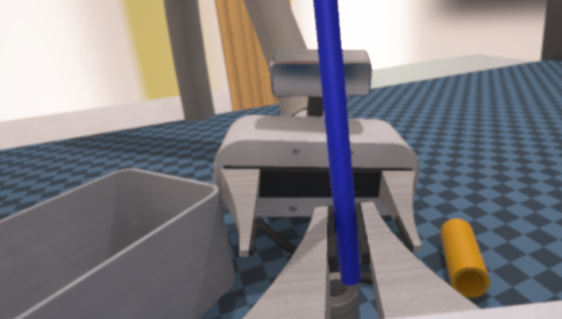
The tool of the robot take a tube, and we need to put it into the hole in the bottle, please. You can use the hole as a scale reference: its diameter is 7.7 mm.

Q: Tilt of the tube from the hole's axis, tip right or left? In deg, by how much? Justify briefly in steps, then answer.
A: Tip at (350, 278)
50 mm back along its center line: (337, 130)
If it were straight, that would be at (341, 132)
The difference has a component of 3.4 px left
At about 3.54 px/mm, that's 3.4 / 3.54 = 1.0 mm
Its back end leans asin(1.0 / 50) = 1° that way, so its tip points right
Answer: right, 1 degree
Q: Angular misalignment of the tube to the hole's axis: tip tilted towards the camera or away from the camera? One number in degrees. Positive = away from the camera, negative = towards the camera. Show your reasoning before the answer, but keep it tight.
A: If it were straight, the tube would be seen about 49° from end-on
It's seen about 51° from end-on
Its back end leans 51 - 49 = 2° away from the camera, so its tip points towards the camera
Answer: -2
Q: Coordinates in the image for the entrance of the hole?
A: (335, 287)
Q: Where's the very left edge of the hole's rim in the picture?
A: (323, 288)
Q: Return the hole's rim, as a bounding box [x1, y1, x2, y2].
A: [323, 279, 347, 296]
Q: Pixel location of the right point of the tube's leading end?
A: (361, 277)
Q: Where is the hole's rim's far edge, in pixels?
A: (335, 279)
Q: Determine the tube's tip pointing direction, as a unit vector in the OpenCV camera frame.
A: [0.08, 0.96, 0.28]
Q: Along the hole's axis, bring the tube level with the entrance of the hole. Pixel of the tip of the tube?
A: (351, 283)
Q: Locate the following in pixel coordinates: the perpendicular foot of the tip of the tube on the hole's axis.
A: (335, 282)
